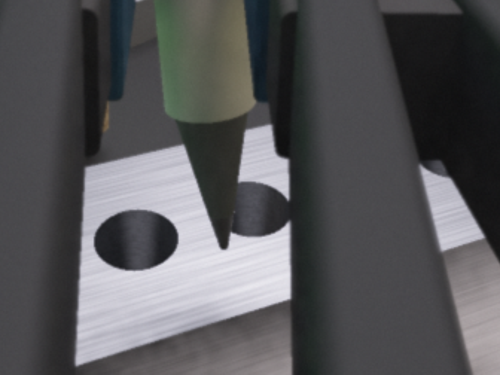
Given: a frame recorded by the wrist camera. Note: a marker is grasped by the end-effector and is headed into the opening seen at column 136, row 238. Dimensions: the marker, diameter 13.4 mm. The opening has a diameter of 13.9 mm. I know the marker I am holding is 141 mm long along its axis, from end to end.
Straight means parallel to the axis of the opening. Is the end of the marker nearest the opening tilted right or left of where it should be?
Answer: right
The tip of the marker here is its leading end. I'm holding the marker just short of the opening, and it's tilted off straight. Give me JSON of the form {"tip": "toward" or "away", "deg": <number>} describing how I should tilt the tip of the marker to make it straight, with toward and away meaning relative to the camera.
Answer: {"tip": "away", "deg": 12}
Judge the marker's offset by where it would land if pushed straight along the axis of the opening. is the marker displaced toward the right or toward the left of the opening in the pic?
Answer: toward the right
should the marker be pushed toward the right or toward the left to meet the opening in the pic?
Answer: toward the left
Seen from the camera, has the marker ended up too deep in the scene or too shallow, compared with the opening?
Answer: Too shallow
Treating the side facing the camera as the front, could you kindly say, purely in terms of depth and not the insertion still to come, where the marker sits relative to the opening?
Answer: In front of it
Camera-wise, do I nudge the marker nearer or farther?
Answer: farther
